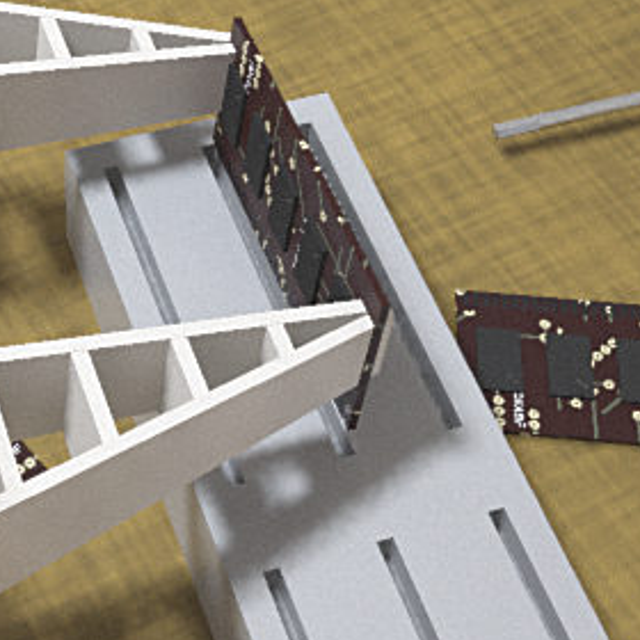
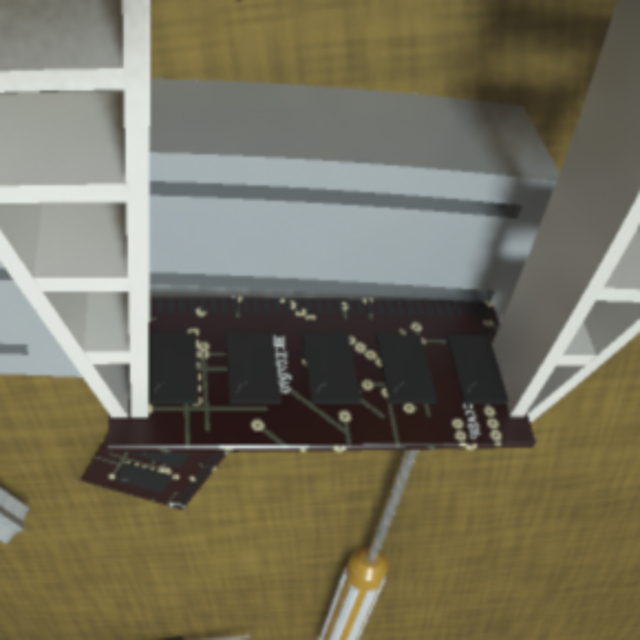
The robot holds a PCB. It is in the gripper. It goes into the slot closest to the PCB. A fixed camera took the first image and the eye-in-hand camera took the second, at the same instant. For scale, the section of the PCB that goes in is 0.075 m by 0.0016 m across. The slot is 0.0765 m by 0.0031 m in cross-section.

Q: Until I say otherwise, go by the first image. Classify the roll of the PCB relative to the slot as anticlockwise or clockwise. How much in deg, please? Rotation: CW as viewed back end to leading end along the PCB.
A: clockwise, 1°

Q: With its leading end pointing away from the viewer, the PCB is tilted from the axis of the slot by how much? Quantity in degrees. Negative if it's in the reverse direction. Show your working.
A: If it were straight, the PCB would be seen about 37° from end-on
It's seen about 43° from end-on
Its back end leans 43 - 37 = 6° away from the viewer, so its leading end points toward the viewer
Final answer: -6

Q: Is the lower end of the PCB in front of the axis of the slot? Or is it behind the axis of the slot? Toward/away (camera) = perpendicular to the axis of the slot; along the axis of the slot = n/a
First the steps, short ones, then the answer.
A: The first image: leading end at [278, 276], slot at [273, 290]
The second image: leading end at [309, 300], slot at [304, 285]
Let g be the gap along the axis, d the offset away from the first image's camera, and s the offset to the right in the first image
s ≈ 0.7 mm
In the first image it looks 2.8 mm out along the axis: 0.6 g + 0.8 d = 2.8
In the second image it looks 0.7 mm across the axis (right is positive): 0.8 d - 0.6 s = 0.7
Solving: g = 2.8 mm, d = 1.4 mm
Final answer: behind
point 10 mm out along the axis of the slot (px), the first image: [277, 258]
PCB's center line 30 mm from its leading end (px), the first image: [303, 164]
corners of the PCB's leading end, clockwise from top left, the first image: [214, 148], [221, 146], [352, 422], [343, 424]
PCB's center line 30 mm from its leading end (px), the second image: [329, 431]
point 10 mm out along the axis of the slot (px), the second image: [307, 320]
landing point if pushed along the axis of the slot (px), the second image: [308, 290]
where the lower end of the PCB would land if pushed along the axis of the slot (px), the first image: [277, 284]

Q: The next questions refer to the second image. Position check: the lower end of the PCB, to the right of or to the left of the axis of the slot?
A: right

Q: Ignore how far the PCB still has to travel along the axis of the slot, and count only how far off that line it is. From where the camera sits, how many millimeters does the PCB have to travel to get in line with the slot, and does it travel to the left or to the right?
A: 0.7 mm, to the left
